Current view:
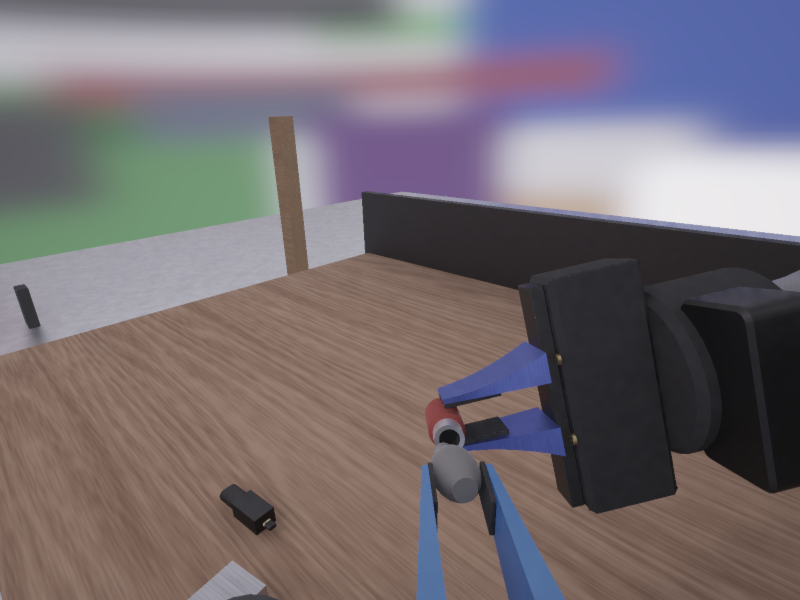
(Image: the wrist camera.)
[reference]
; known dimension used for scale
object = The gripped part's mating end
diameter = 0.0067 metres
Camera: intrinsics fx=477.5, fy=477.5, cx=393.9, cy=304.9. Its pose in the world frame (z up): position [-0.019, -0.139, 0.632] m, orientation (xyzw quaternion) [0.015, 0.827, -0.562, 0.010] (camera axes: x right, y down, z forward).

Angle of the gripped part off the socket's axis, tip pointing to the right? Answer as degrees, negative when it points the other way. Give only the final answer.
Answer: -7.0
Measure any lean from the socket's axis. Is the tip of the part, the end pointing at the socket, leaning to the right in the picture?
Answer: No
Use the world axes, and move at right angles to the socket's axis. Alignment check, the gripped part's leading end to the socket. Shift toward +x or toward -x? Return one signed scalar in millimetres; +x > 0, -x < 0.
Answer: -3
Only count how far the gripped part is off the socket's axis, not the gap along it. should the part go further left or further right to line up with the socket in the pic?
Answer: further right
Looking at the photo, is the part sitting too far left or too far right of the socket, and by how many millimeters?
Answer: Too far left, 4 mm
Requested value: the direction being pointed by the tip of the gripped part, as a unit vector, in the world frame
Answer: [0.12, -0.95, -0.28]
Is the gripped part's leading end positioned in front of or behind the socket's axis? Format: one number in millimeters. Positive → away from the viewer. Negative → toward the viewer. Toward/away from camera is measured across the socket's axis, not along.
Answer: 3
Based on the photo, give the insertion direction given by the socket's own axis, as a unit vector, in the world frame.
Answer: [0.00, -0.97, -0.26]
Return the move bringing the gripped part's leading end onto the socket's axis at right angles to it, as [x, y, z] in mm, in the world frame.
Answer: [-2.8, -1.0, 3.6]
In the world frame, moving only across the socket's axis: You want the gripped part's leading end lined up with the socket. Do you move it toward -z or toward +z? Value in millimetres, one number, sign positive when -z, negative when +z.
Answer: -4
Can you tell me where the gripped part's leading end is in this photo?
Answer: (442, 450)
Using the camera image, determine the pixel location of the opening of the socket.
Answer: (449, 439)
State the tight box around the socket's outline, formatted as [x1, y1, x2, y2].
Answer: [439, 429, 459, 449]
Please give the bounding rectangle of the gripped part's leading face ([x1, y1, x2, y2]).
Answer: [433, 442, 451, 459]
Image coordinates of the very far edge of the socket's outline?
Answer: (452, 448)
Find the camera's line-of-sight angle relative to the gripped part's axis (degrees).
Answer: 25.3 deg
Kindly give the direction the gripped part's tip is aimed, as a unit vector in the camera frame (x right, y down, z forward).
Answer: [-0.12, -0.09, 0.99]
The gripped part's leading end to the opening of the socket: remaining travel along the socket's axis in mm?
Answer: 2 mm
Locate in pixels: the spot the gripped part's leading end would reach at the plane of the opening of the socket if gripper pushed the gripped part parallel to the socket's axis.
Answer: (442, 449)
